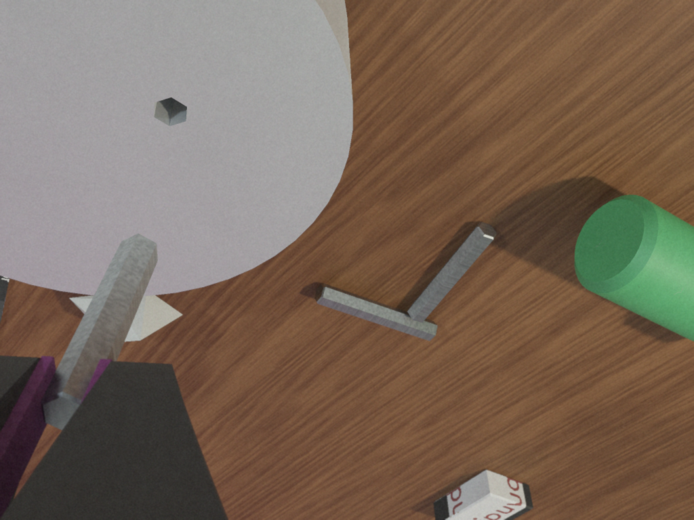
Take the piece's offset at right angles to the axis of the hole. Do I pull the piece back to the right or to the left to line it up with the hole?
right
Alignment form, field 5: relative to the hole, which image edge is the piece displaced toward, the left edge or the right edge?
Left edge
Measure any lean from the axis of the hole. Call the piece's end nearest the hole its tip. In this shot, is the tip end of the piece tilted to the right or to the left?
It's tilted to the right.
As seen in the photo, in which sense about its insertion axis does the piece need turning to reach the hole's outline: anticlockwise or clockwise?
clockwise
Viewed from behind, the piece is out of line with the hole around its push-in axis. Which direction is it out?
Counterclockwise
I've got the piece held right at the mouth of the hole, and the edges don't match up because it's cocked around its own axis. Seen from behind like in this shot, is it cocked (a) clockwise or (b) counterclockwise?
b
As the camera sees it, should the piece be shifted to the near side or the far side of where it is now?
the far side
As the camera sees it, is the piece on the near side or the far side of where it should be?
the near side
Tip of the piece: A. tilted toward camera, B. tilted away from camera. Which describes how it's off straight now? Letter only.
B
